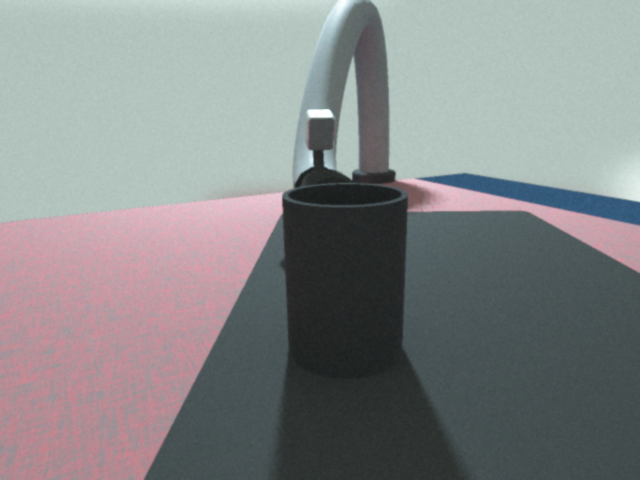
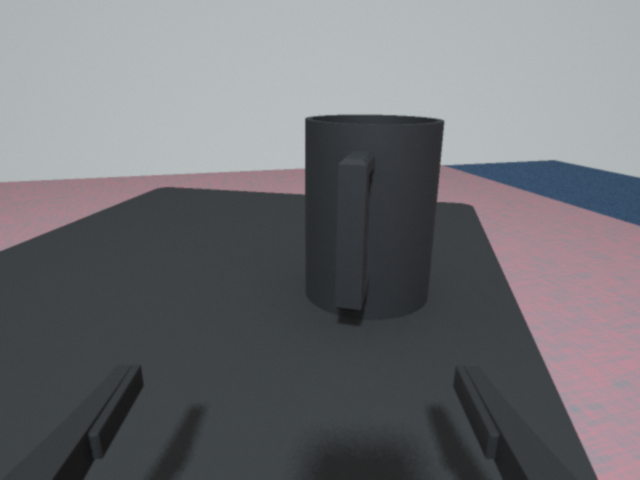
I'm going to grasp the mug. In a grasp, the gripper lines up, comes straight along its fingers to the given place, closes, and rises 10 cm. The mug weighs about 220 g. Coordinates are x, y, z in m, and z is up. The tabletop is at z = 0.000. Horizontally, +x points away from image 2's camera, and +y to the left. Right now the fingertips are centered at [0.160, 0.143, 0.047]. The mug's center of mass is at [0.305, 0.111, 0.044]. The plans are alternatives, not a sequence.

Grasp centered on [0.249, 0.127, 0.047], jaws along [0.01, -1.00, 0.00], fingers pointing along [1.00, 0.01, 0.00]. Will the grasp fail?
Yes

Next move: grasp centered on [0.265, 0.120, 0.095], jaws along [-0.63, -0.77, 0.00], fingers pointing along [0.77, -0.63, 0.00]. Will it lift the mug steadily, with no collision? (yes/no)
no

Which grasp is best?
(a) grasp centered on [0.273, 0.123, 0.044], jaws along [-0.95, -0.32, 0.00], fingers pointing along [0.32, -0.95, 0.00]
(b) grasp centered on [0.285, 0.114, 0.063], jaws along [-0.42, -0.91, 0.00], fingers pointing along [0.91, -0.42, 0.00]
(b)

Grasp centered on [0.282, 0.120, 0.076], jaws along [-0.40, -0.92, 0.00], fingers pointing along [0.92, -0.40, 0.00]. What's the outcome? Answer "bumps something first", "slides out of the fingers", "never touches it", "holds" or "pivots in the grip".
holds

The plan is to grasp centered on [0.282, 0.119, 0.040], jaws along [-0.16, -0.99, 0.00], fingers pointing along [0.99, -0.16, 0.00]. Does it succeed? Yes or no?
Yes

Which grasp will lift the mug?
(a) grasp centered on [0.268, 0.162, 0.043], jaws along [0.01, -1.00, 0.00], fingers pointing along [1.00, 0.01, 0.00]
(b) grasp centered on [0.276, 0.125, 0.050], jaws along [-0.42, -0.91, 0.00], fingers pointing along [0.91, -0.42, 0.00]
(b)
